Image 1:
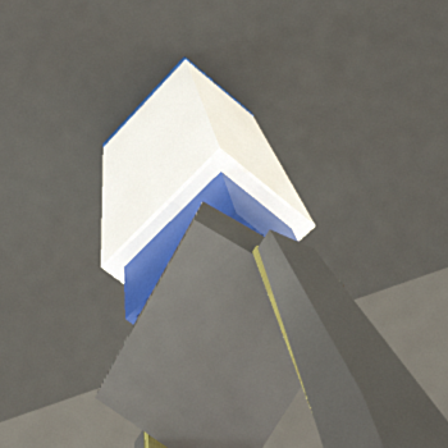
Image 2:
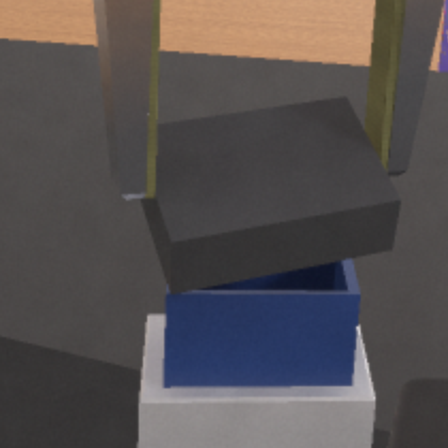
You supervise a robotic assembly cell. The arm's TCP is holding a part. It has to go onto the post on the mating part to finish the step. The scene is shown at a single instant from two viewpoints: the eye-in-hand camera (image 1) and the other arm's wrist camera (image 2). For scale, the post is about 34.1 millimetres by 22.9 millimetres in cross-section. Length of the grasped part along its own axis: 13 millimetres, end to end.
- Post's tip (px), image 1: [219, 298]
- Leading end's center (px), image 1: [220, 324]
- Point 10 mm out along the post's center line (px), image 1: [227, 331]
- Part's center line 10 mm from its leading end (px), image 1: [215, 349]
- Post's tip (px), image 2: [262, 264]
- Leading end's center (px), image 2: [261, 215]
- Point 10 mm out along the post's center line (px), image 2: [265, 214]
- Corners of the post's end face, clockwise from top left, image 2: [169, 235], [347, 238], [360, 294], [165, 293]
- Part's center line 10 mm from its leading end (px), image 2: [265, 175]
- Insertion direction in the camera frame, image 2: [-0.10, 0.94, 0.31]
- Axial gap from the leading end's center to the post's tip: 11 mm
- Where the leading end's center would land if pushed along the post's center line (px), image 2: [258, 271]
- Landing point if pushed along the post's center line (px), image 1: [212, 288]

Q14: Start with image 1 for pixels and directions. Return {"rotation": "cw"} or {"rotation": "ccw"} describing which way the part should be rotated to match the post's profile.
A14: {"rotation": "cw"}

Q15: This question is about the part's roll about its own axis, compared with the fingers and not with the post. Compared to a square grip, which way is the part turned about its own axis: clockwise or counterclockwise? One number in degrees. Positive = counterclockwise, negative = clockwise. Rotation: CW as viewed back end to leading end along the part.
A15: 1.0

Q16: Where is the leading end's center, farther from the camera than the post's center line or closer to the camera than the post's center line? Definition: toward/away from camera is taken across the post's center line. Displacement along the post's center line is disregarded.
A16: Closer

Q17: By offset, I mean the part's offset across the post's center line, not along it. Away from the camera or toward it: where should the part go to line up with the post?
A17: Away from it

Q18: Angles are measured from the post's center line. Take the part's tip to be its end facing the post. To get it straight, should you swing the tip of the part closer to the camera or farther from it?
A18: closer

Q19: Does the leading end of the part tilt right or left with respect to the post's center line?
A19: Right

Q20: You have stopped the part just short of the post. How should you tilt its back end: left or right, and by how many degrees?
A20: Right, 10.9°

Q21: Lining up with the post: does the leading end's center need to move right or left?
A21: Right

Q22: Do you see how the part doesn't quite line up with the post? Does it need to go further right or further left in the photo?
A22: It needs to go further right.

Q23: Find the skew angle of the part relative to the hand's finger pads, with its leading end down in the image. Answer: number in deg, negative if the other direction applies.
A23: 5.6

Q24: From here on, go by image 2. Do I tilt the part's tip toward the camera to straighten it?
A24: Yes.

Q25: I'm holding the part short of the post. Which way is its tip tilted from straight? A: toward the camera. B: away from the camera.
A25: B

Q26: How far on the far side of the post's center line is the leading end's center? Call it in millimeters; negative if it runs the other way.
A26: -3
